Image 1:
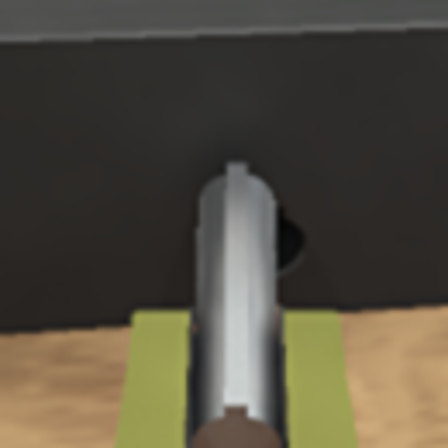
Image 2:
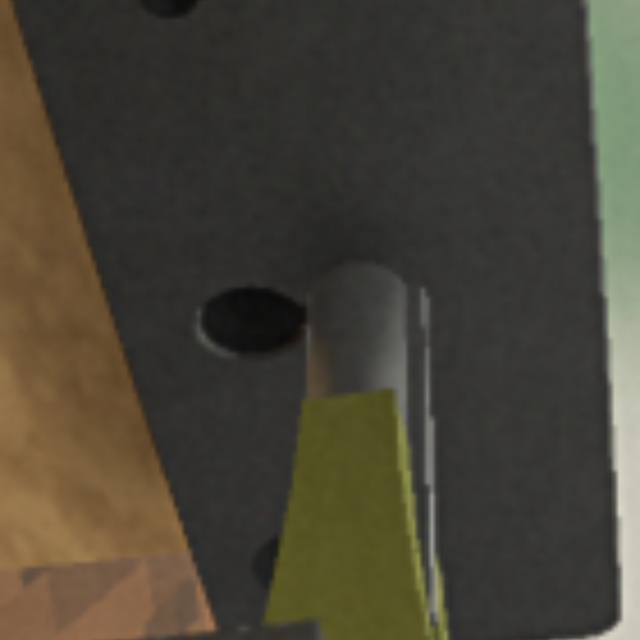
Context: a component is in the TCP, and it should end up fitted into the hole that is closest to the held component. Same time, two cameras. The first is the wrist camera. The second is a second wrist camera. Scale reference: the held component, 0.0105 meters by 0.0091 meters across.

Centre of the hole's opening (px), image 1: (267, 248)
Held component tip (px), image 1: (236, 202)
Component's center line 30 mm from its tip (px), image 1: (236, 382)
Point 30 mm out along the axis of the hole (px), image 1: (313, 417)
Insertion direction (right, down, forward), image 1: [-0.16, -0.55, 0.82]
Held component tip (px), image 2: (359, 301)
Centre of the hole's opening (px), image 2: (250, 324)
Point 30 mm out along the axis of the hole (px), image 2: (256, 592)
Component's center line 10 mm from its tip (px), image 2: (358, 375)
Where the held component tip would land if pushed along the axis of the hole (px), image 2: (357, 272)
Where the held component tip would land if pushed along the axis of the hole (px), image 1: (232, 184)

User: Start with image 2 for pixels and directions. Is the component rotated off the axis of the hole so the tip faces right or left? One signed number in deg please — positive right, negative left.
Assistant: 3

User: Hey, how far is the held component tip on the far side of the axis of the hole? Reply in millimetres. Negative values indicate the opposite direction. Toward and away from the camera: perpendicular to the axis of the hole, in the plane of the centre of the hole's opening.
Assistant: -7

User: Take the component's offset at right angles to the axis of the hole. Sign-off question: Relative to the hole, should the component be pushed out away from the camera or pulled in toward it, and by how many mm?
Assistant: Out away from the camera, 7 mm

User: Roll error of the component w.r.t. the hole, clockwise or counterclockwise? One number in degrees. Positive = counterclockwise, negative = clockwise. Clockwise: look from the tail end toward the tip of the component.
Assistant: 3

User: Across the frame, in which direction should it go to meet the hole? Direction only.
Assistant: left

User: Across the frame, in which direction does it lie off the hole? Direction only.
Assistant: right

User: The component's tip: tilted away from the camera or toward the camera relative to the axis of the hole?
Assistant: Away

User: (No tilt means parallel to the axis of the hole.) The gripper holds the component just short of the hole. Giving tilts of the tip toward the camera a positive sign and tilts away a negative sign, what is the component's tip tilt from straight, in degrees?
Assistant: -9°
